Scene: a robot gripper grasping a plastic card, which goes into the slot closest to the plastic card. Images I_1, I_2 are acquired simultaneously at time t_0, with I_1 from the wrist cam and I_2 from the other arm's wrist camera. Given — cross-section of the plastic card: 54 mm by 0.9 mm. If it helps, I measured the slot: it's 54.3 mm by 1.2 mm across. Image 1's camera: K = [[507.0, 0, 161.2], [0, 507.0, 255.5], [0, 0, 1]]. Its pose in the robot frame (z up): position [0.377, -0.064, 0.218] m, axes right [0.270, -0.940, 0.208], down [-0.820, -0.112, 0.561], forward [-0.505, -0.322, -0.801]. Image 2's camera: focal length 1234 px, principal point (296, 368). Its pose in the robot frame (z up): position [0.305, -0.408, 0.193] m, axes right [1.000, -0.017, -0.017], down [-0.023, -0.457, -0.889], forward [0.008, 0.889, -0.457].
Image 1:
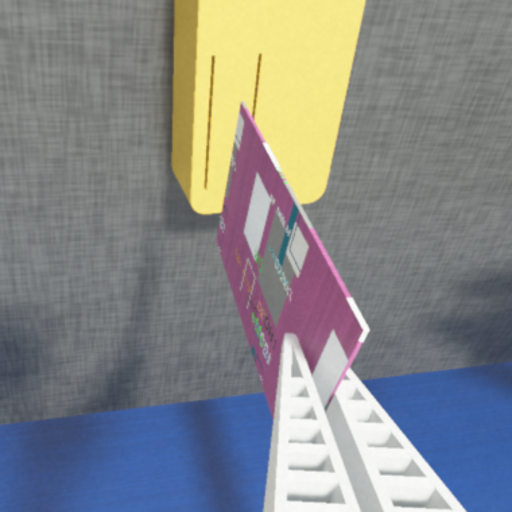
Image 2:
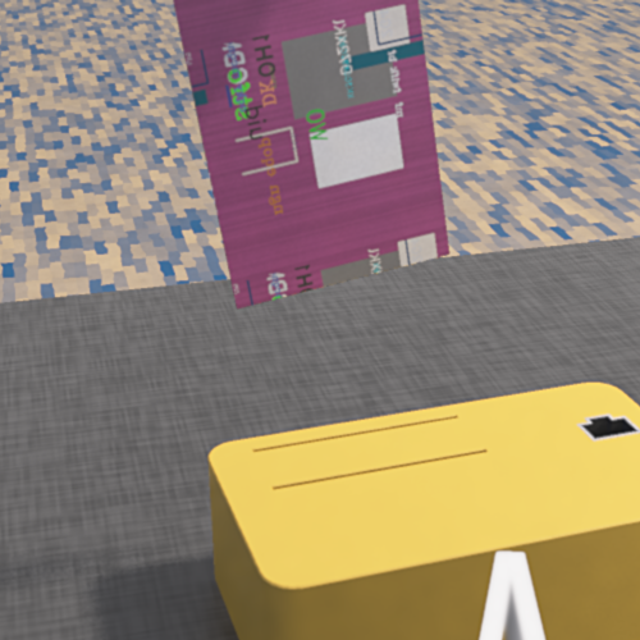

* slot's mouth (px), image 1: (209, 128)
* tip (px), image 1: (228, 178)
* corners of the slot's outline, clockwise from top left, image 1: (211, 59), (215, 59), (206, 188), (204, 188)
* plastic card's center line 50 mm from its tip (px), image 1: (272, 288)
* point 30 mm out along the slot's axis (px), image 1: (233, 160)
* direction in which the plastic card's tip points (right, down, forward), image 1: [-0.13, -0.67, 0.73]
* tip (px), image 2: (344, 281)
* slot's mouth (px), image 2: (357, 432)
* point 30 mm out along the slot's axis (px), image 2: (357, 325)
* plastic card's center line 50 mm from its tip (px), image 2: (310, 75)
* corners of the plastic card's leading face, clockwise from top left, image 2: (241, 306), (443, 255), (444, 256), (242, 308)
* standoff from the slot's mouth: 40 mm
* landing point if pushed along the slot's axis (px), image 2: (344, 424)
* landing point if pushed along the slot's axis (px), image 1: (196, 133)

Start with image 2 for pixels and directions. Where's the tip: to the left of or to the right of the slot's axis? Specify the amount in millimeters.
left, 3 mm

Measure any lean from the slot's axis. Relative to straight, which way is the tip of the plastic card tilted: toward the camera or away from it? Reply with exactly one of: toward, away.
toward

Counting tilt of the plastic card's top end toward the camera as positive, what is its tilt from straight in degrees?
-2°

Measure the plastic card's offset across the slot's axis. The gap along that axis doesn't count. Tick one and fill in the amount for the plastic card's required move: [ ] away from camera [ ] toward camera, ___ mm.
Toward camera, 4 mm

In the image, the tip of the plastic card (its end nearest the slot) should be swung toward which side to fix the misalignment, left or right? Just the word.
left
